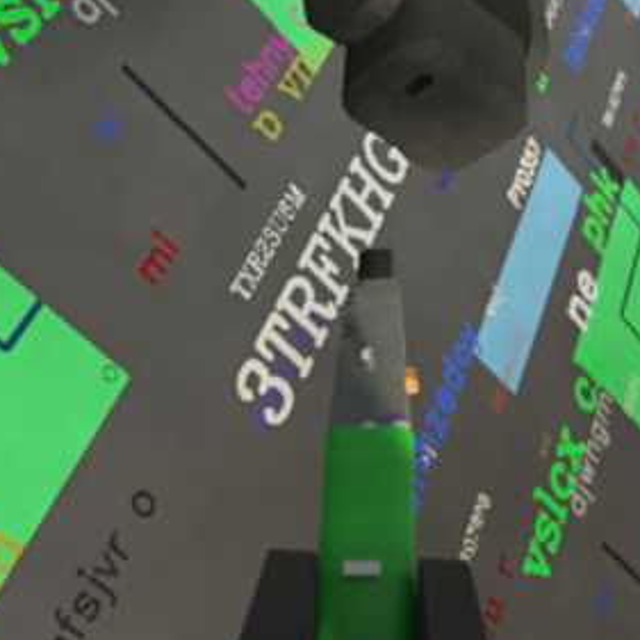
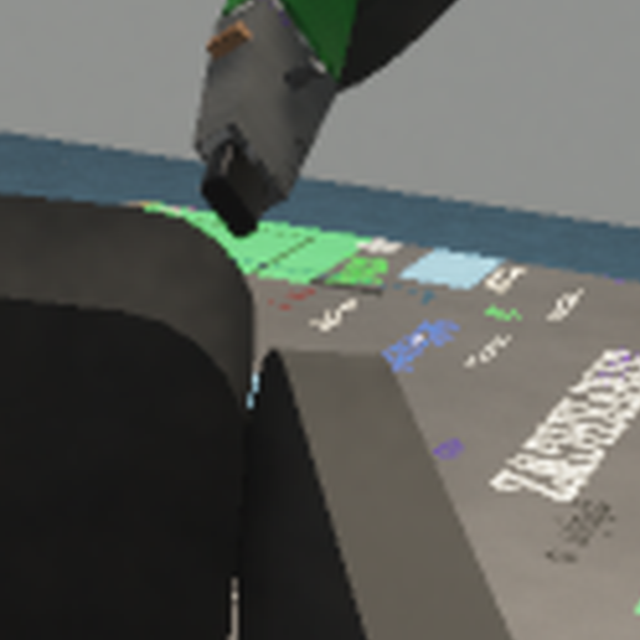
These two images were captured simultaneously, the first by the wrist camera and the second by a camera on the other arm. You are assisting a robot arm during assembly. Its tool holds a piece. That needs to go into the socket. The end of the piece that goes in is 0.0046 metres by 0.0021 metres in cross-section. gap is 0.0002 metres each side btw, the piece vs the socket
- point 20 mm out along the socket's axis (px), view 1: (416,194)

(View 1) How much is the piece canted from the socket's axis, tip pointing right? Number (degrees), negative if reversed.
-1

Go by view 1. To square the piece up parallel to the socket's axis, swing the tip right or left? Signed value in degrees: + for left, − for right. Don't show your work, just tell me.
-1
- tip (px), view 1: (376,254)
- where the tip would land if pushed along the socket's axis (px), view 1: (383,86)

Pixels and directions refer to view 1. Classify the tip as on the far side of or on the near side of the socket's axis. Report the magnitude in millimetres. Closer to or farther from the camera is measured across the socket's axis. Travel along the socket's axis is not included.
0 mm
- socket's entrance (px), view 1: (418,85)
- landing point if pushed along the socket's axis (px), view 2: (201,397)
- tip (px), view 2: (228,208)

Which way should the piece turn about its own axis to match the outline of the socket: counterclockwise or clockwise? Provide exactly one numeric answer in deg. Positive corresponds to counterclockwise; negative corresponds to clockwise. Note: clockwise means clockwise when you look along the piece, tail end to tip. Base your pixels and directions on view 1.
+39

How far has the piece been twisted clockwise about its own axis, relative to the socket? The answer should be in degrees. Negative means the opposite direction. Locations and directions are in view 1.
+39
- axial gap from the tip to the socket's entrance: 30 mm
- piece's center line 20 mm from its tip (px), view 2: (264,94)
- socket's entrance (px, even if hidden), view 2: (138,320)
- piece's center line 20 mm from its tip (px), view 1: (372,379)
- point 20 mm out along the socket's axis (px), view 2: (167,195)

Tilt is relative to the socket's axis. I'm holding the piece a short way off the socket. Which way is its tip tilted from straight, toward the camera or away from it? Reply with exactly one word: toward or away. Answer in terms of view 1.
away
